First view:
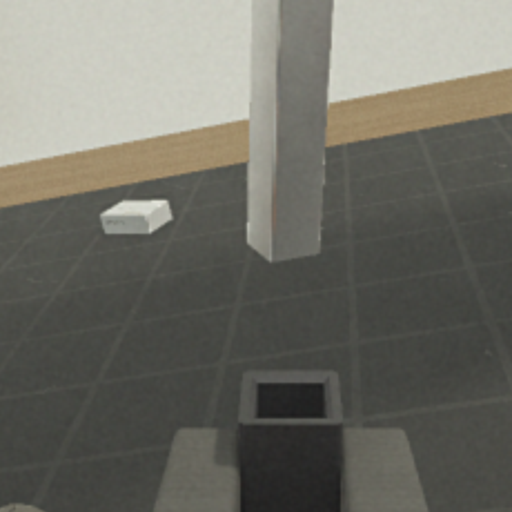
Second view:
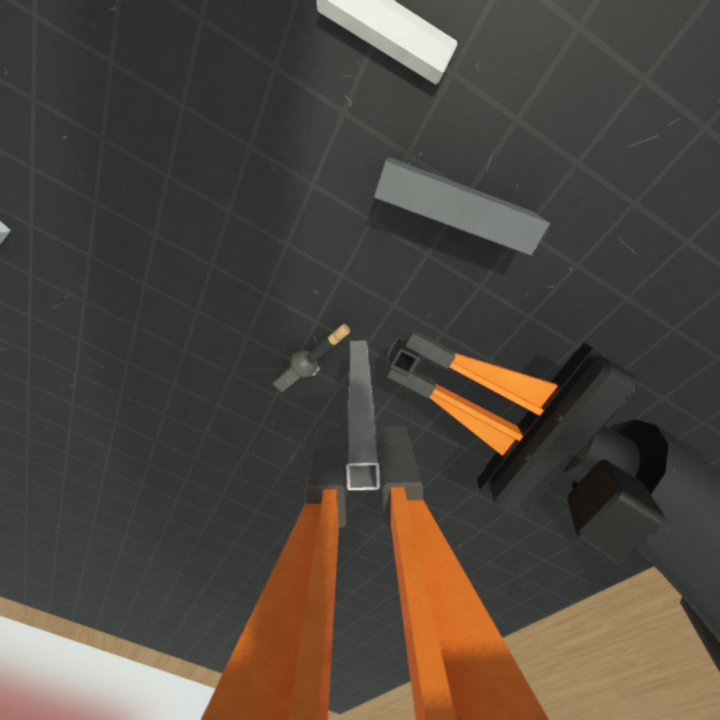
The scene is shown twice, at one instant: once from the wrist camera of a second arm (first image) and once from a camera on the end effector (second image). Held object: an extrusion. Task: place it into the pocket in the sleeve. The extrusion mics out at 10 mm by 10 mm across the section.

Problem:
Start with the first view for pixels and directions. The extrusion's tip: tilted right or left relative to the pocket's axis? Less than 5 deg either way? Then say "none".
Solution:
none
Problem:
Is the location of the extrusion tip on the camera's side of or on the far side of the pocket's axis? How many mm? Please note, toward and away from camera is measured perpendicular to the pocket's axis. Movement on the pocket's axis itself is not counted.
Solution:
far side, 33.1 mm
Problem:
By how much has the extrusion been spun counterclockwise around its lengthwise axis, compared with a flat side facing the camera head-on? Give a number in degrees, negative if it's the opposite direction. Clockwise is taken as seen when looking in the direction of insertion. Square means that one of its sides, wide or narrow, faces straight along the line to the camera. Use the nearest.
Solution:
29
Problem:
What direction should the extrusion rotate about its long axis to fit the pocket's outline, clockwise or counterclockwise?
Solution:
clockwise
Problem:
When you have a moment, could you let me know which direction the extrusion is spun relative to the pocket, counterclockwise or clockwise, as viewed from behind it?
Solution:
Counterclockwise
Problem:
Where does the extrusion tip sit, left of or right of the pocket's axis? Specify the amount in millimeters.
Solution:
left, 1.2 mm
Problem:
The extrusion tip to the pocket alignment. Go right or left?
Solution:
right
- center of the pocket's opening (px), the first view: (290, 395)
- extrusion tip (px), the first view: (282, 247)
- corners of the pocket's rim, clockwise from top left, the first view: (256, 377), (324, 377), (327, 415), (254, 415)
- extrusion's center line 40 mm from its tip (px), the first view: (291, 17)
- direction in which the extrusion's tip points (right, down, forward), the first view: [-0.04, 0.91, 0.42]
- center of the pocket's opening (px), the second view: (405, 362)
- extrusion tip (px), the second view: (359, 348)
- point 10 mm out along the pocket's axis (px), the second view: (406, 368)
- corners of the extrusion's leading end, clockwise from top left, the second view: (350, 341), (366, 340), (367, 355), (351, 356)
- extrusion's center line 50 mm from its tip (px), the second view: (360, 380)
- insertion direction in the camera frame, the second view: [0.03, -0.37, 0.93]
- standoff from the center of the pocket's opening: 10.5 mm
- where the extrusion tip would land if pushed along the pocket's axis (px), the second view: (359, 342)
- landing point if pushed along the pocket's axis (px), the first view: (283, 300)
